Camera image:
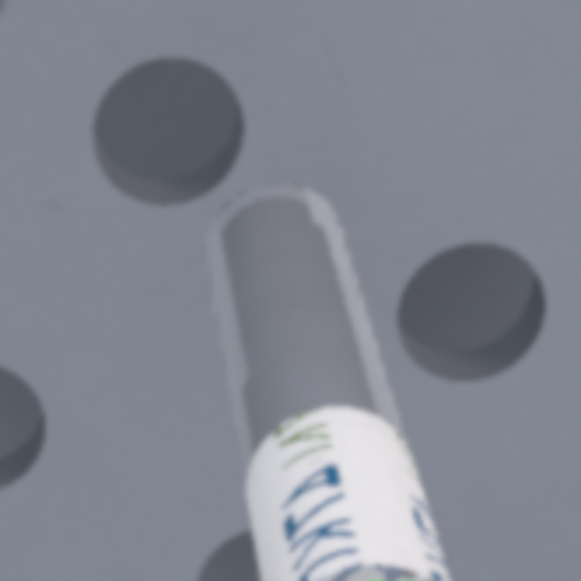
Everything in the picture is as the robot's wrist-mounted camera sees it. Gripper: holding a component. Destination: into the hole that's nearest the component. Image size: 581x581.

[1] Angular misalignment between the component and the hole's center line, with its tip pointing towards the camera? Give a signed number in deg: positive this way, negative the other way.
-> 0.1
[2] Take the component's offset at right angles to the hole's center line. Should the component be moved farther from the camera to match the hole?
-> No
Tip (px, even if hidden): [272, 243]
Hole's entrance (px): [168, 132]
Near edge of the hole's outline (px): [152, 59]
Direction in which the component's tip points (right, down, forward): [0.05, -0.54, 0.84]
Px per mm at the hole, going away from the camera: 14.6
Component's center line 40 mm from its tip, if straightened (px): [341, 529]
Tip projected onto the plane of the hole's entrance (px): [246, 135]
